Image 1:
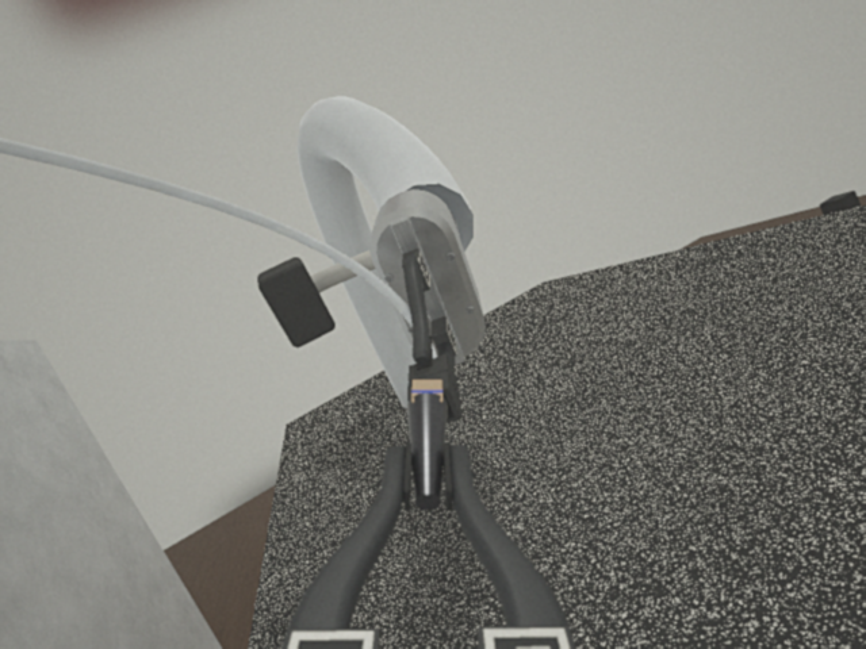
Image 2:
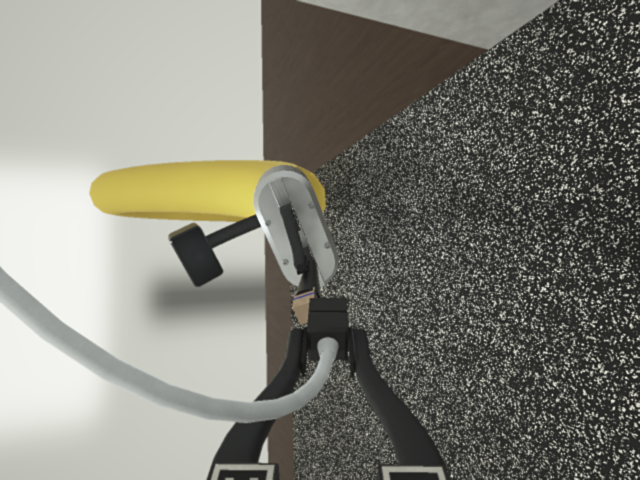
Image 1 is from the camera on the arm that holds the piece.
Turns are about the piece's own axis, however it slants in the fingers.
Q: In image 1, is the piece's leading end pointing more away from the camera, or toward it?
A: Away

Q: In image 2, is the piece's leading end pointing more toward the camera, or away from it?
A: Toward
